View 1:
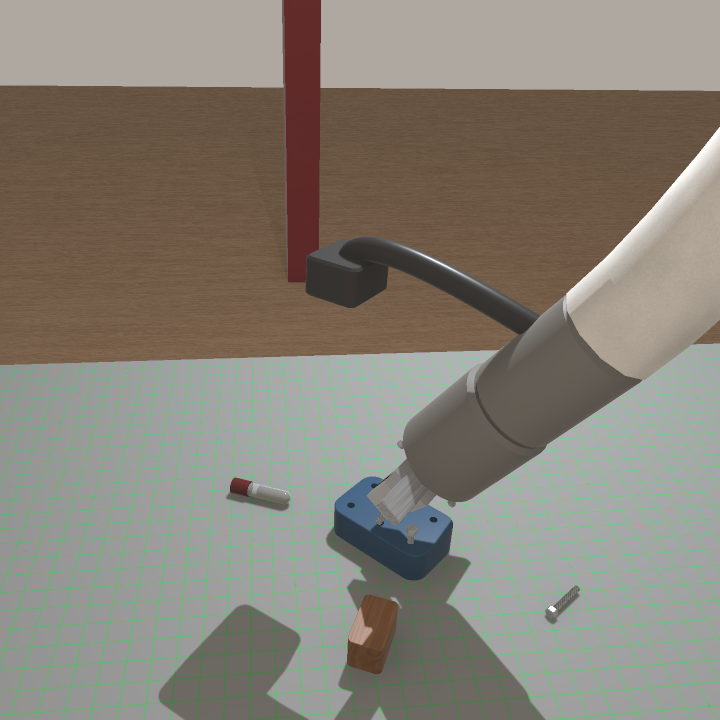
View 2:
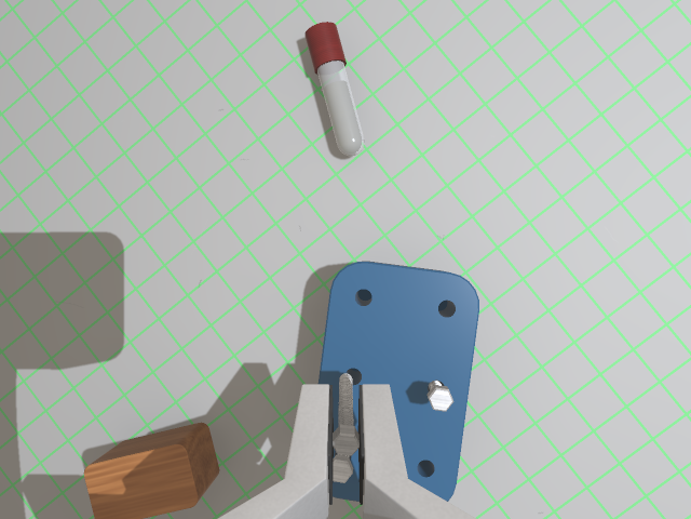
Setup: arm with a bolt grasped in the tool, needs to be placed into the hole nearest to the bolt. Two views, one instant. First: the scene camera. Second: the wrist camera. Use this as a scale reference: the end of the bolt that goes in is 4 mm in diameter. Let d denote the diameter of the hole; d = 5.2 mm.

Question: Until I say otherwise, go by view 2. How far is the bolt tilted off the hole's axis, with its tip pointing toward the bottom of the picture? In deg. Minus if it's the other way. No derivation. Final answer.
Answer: -18

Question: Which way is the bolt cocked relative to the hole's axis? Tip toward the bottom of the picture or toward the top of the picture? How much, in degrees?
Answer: up, 18°

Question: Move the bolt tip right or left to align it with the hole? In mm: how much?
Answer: right, 2.1 mm

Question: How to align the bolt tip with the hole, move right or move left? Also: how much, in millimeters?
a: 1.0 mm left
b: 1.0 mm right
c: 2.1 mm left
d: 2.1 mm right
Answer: d

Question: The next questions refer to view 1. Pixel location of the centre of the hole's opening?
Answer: (380, 522)

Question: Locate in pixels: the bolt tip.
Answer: (378, 522)

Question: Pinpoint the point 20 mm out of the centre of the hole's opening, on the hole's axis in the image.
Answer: (381, 499)

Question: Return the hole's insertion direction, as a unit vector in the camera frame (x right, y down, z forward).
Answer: [-0.03, 0.85, 0.53]

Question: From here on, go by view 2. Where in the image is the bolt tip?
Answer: (345, 378)

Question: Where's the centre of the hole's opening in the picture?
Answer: (353, 376)

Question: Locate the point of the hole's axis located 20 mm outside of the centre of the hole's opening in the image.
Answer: (349, 394)

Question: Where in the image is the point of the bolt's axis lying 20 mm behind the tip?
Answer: (345, 420)

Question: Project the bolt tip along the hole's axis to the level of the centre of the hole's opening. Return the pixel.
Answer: (346, 377)

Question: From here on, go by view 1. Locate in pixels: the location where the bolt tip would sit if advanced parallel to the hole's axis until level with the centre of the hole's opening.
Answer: (378, 524)
